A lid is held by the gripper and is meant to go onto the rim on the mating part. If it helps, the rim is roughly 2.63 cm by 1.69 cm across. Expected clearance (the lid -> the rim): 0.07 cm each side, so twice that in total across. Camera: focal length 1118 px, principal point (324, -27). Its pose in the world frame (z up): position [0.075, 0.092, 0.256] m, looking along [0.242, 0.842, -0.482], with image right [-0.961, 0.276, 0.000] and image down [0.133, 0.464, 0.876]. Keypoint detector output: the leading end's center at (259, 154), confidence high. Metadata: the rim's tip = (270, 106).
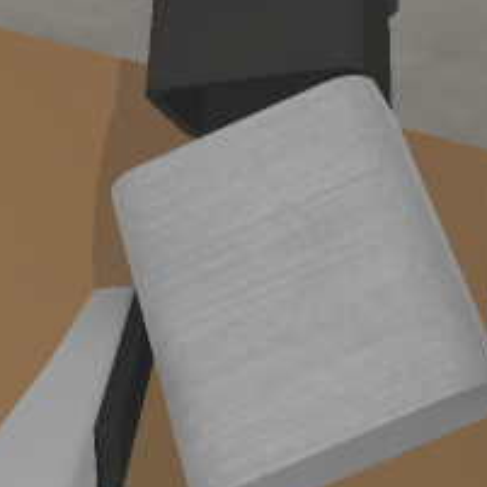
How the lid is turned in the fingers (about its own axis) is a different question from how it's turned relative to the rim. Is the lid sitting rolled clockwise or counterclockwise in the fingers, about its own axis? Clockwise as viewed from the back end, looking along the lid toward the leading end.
counterclockwise
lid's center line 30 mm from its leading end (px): (352, 424)
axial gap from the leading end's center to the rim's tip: 7.2 mm
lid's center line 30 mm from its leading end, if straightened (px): (250, 445)
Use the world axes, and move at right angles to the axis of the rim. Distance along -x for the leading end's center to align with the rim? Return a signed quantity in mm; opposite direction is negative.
0.0
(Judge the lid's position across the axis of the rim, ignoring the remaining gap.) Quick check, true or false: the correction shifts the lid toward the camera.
False
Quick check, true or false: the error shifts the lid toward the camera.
True
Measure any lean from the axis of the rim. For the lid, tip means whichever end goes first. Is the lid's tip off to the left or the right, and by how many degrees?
The left, 19°
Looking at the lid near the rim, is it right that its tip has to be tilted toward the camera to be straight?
Yes
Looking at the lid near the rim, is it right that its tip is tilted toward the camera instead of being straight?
No
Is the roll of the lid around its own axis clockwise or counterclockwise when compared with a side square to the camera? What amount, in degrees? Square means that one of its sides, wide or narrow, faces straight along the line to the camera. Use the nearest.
counterclockwise, 11°
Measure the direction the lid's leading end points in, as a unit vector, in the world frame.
[0.34, -0.04, -0.94]
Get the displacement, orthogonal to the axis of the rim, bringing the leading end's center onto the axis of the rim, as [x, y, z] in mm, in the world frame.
[0.0, 3.6, 0.0]
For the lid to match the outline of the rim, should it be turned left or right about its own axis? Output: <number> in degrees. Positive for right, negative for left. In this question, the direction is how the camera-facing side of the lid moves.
-1
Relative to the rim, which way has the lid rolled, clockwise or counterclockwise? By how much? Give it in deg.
clockwise, 1°
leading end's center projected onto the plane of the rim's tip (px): (261, 94)
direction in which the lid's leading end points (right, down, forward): [-0.33, -0.80, 0.50]
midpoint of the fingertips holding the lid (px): (324, 310)
